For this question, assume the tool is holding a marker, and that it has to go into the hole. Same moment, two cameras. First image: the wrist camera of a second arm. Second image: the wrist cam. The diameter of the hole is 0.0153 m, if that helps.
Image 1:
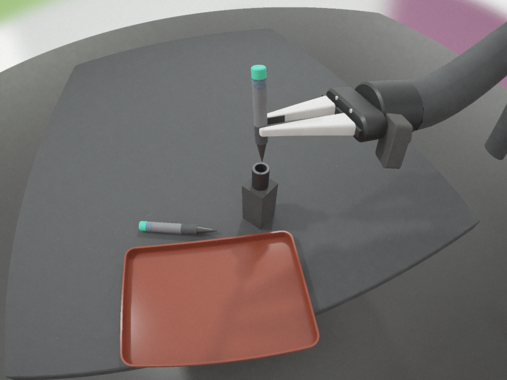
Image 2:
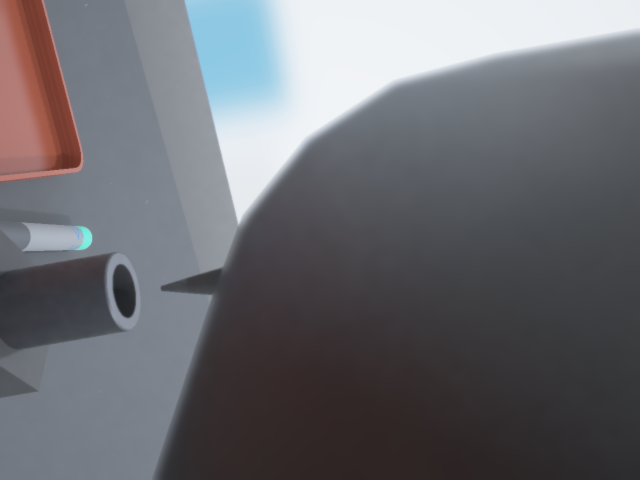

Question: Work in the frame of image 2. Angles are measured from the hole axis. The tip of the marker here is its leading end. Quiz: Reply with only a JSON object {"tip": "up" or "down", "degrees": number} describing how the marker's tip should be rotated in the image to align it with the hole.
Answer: {"tip": "down", "degrees": 4}
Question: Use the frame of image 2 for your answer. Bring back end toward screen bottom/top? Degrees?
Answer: Toward screen top, 4°
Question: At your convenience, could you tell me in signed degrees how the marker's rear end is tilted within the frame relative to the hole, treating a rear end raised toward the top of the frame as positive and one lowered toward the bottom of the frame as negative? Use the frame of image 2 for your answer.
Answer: -4°
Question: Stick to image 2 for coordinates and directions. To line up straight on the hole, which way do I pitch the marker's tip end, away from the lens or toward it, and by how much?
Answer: Away from the lens, 4°
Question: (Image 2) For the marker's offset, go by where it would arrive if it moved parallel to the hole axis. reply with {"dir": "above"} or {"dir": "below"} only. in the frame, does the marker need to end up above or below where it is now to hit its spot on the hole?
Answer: {"dir": "above"}
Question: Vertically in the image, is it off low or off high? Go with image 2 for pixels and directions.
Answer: Low
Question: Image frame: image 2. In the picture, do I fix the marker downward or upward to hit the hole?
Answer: Fix it upward in the picture.
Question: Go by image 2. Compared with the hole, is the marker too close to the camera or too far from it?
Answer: Too close
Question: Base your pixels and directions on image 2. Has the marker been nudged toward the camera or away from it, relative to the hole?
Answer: Toward it
